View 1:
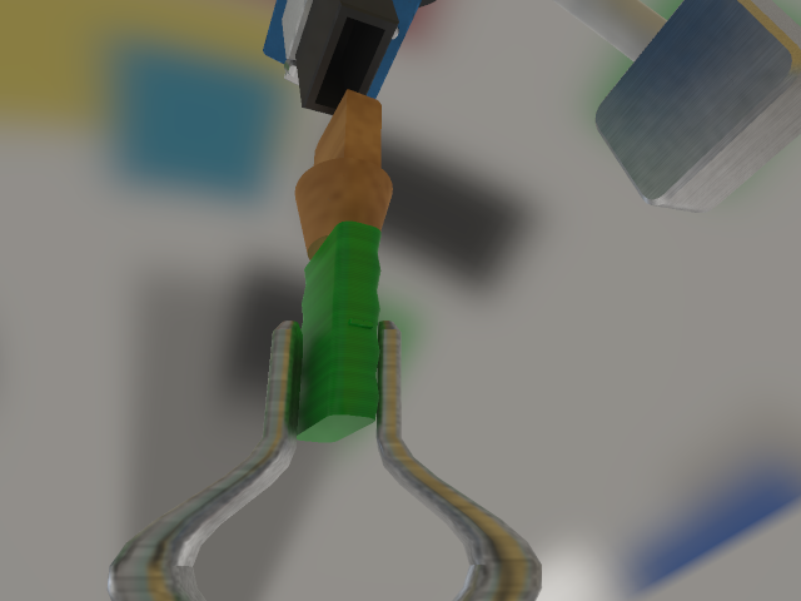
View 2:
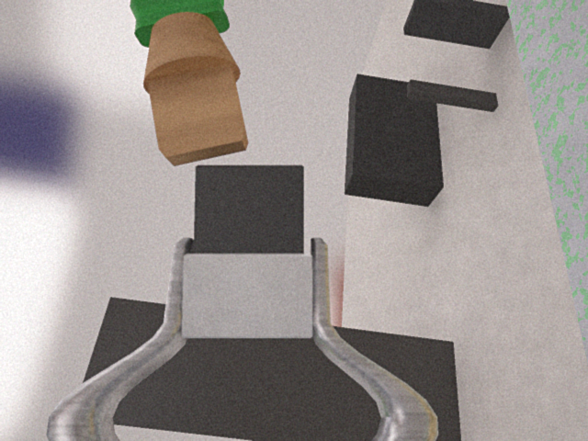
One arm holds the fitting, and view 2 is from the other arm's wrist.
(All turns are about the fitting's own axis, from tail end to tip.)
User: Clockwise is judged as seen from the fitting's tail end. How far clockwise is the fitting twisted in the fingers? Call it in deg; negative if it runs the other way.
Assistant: 26
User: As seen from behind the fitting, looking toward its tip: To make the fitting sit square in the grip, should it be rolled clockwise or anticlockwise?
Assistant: anticlockwise
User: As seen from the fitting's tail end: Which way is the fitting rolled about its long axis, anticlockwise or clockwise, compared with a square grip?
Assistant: clockwise
